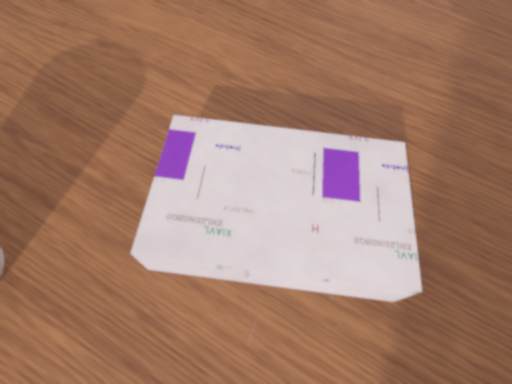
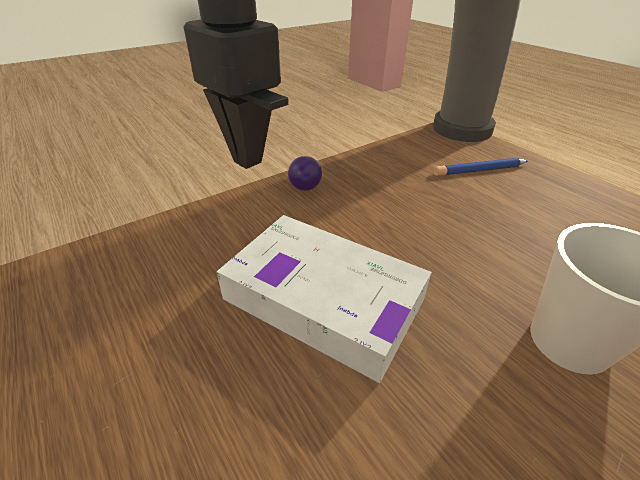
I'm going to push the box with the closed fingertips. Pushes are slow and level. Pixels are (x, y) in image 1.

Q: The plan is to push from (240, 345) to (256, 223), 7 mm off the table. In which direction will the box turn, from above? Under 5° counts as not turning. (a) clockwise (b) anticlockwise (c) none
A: a
